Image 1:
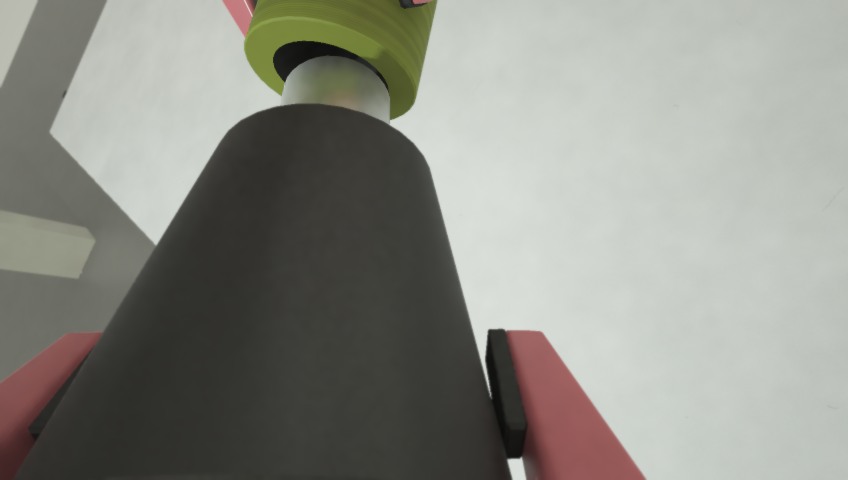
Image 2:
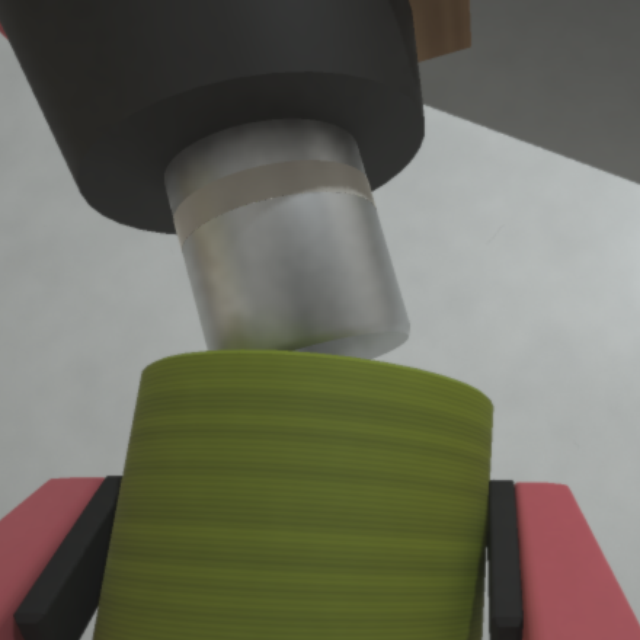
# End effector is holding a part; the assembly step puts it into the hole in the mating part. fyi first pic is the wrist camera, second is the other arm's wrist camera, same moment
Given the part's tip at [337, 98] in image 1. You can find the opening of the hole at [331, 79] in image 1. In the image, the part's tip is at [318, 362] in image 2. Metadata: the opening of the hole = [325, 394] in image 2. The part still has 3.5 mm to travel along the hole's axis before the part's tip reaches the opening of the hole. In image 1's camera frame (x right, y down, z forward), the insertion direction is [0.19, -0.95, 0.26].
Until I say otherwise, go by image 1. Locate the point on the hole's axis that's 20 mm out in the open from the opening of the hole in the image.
[305, 176]
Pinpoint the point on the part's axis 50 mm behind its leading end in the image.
[305, 356]
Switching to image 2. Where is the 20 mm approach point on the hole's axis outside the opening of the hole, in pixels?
[347, 206]
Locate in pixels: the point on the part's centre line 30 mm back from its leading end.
[243, 90]
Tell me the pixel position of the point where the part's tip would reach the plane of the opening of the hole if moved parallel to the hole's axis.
[314, 396]
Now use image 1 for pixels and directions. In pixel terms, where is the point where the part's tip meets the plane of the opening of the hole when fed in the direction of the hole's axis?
[342, 82]
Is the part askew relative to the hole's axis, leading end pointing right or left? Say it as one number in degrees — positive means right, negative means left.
-4.9
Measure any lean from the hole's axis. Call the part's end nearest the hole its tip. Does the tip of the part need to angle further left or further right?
Further right
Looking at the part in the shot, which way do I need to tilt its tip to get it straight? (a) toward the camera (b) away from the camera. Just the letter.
a
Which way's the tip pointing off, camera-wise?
Away from the camera.
